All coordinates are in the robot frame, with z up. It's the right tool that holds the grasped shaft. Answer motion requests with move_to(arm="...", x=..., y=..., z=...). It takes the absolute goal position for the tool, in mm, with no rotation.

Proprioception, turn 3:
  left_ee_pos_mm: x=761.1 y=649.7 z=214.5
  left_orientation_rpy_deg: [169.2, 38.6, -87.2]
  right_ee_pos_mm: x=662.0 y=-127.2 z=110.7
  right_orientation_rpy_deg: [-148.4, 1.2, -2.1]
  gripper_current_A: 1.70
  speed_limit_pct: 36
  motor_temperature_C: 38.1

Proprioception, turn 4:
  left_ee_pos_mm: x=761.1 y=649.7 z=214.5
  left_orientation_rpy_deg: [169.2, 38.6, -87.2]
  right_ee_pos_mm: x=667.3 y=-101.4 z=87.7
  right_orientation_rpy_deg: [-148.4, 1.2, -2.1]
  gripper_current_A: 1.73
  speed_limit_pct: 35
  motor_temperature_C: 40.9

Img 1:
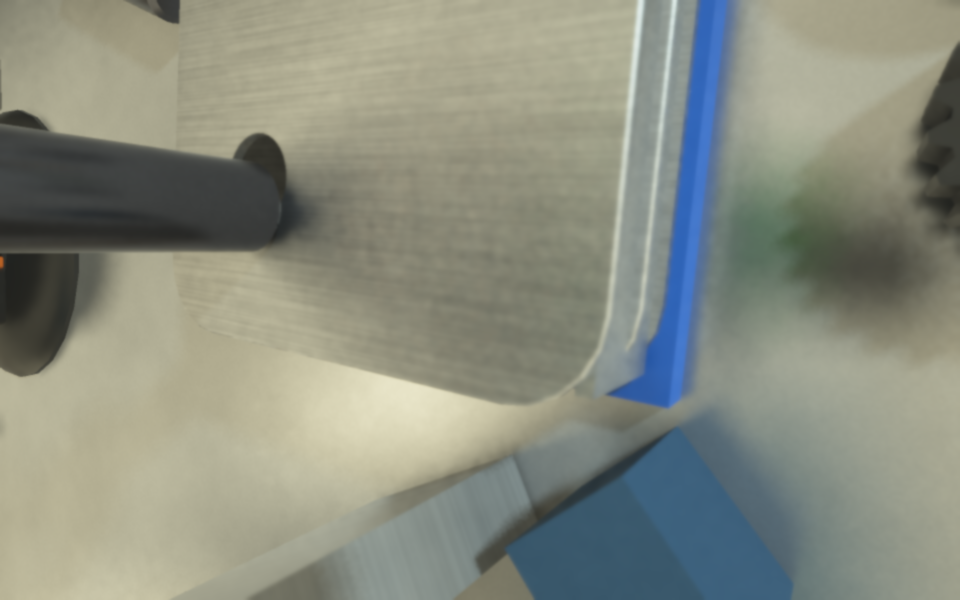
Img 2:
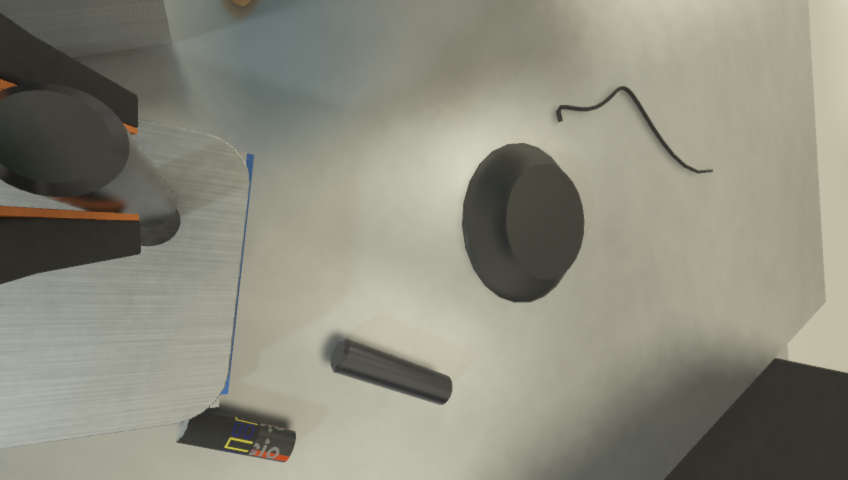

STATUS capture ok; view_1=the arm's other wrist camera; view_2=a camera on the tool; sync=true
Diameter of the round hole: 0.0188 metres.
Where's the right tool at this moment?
x=667.3 y=-101.4 z=87.7
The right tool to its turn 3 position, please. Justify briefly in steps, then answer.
Now at x=667.3 y=-101.4 z=87.7
Move by x=-5.3 y=-25.8 z=23.0
x: 667.3 - 5.3 = 662.0
y: -101.4 - 25.8 = -127.2
z: 87.7 + 23.0 = 110.7
Answer: move_to(arm="right", x=662.0, y=-127.2, z=110.7)
